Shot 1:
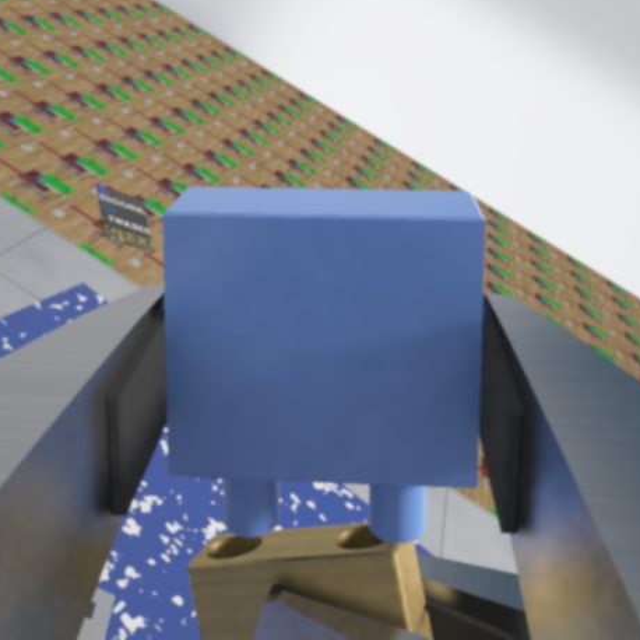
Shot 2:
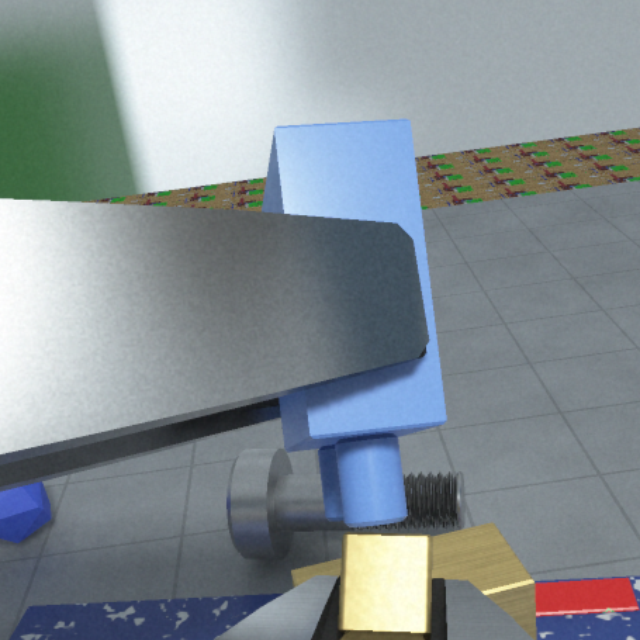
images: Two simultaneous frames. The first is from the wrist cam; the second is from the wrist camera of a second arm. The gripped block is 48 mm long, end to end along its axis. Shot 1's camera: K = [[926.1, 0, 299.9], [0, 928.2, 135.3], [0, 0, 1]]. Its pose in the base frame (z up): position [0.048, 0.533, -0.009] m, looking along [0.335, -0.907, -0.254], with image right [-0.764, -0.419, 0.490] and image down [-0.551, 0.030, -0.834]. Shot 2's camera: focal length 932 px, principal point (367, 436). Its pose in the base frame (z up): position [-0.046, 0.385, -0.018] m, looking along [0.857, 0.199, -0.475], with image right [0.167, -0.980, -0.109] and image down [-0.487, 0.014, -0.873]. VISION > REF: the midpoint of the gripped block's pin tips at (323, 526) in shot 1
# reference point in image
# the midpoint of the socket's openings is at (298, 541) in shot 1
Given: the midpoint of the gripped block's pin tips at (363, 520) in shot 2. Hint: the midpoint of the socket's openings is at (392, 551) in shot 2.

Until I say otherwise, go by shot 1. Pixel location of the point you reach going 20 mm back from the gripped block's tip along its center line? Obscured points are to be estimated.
(324, 396)
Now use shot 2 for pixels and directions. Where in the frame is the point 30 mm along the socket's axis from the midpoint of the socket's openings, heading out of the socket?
(398, 355)
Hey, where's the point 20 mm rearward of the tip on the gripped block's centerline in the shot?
(346, 378)
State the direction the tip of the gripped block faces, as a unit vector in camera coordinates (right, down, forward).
[0.12, 0.99, -0.04]
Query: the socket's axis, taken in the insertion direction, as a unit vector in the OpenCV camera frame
[-0.04, 0.96, -0.27]
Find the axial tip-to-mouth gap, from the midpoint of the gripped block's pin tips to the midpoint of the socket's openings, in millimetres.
3.3
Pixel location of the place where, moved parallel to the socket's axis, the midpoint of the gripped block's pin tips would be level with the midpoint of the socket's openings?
(362, 544)
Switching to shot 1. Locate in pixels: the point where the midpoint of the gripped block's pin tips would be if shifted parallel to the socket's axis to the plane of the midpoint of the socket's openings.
(328, 550)
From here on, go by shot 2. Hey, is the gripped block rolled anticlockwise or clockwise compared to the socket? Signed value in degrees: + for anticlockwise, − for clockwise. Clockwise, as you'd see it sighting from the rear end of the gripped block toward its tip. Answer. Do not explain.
12
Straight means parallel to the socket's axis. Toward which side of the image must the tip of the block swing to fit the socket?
Left
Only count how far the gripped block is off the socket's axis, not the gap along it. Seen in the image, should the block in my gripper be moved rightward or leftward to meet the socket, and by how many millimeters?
Rightward, 4.2 mm
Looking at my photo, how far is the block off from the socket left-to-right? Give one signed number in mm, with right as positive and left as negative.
-4.2 mm
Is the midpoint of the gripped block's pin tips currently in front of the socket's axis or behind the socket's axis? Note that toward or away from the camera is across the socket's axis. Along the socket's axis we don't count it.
In front
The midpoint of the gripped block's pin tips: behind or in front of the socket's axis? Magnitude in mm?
5.7 mm in front
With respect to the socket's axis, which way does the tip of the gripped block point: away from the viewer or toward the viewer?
Away
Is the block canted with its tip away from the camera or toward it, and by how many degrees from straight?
Tip away from the camera, 13°
